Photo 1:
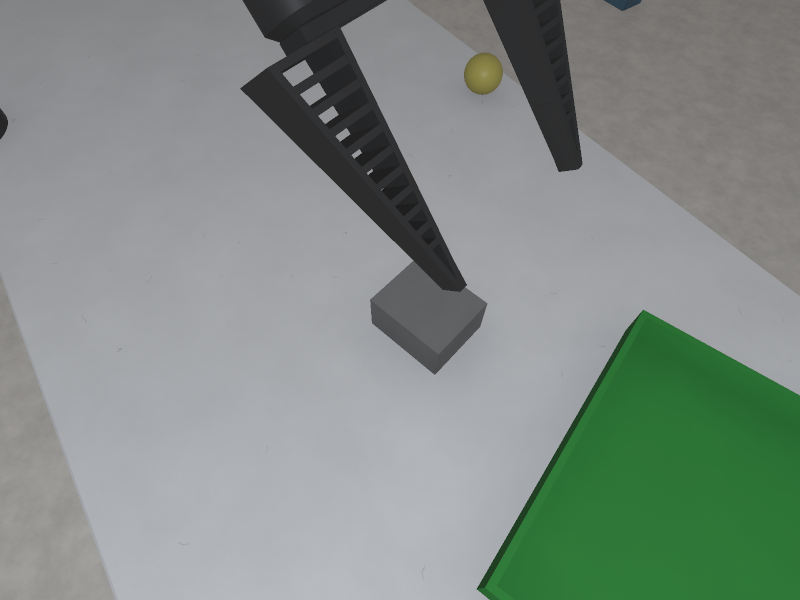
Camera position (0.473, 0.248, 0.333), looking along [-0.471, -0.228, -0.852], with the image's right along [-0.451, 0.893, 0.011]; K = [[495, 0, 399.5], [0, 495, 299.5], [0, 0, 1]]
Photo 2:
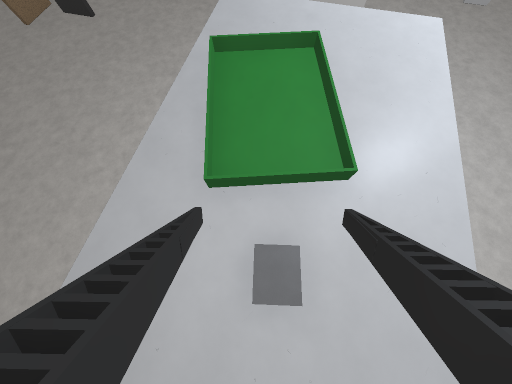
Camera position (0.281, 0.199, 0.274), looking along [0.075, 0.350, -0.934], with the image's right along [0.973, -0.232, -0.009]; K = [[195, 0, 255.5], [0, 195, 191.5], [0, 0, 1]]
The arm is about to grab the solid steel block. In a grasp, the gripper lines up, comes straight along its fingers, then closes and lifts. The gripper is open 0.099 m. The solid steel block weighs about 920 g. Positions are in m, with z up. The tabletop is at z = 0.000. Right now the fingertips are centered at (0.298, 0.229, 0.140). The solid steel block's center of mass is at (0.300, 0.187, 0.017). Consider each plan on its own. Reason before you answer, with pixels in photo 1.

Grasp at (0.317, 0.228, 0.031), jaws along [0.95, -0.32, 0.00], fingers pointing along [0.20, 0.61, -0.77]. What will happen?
Open fingertips: (421, 395) and (517, 302)
Their height above the table: 0.031 m
Way in: clear.
The fingers overlap it by 0.010 m from their tips.
They meet a corner or a slope.
That's too steep for friction to hold.
Answer: It slips out as the fingers close.

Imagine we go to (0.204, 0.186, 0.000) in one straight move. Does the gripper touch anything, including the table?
Path of the gripper's tip: (517, 223) to (471, 236)
Height above the table: 0.140 m to 0.000 m
After 0.127 m, a finger hits the solid steel block at (431, 276).
Answer: Yes

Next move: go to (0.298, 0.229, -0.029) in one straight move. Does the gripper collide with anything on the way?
Path of the gripper's tip: (517, 223) to (472, 361)
Height above the table: 0.140 m to -0.029 m
After 0.136 m, a finger hits the table at (427, 392).
Answer: Yes.
